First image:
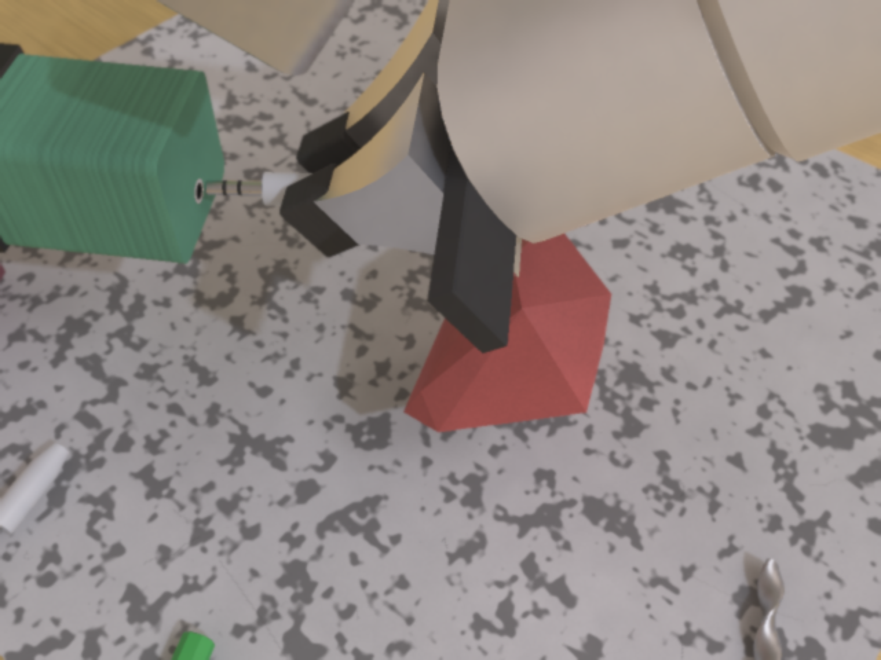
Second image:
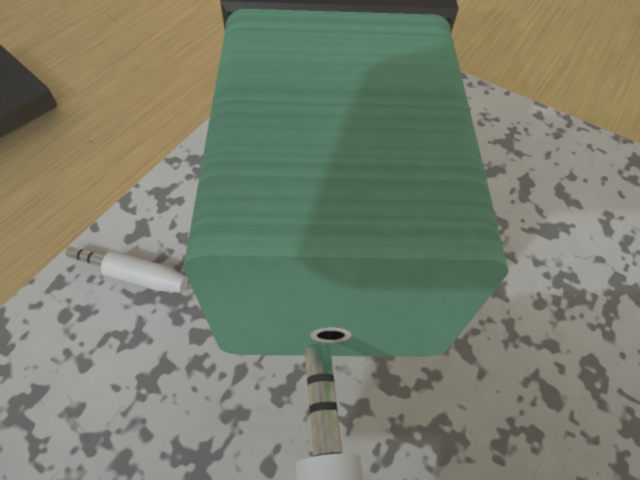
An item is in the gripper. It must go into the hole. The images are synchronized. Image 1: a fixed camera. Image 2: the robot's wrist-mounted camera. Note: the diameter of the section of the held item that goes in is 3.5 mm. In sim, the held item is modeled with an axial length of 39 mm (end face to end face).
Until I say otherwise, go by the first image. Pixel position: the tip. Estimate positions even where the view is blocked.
(205, 187)
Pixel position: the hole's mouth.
(199, 191)
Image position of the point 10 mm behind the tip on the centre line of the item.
(248, 188)
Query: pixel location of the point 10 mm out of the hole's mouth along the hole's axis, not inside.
(239, 195)
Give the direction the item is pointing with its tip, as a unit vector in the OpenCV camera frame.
[-1.00, -0.03, 0.00]
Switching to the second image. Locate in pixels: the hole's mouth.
(330, 335)
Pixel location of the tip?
(317, 346)
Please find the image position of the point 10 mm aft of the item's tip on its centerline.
(324, 424)
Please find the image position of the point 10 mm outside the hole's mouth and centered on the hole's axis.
(331, 406)
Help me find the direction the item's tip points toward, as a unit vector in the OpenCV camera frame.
[-0.10, -0.84, 0.53]
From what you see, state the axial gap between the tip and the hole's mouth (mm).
3.0 mm
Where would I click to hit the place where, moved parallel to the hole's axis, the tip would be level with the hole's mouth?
(317, 325)
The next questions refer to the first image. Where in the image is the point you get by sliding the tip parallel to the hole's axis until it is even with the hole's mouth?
(193, 185)
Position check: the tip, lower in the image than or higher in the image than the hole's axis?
higher
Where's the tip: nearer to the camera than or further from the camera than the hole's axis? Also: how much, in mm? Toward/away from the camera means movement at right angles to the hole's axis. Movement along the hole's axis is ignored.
nearer, 4.0 mm
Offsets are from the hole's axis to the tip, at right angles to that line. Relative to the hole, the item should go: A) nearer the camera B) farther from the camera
B
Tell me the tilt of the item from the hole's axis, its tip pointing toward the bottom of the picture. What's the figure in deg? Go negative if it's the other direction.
4
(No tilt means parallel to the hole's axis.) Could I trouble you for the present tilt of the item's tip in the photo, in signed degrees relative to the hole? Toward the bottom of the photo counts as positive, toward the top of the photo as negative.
+4°
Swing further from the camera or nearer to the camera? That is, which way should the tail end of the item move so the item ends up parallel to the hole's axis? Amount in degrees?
nearer, 3 deg
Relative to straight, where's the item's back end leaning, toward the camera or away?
It's leaning away from the camera.
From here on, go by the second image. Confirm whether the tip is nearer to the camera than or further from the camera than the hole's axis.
nearer
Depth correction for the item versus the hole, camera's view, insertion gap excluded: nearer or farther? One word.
farther
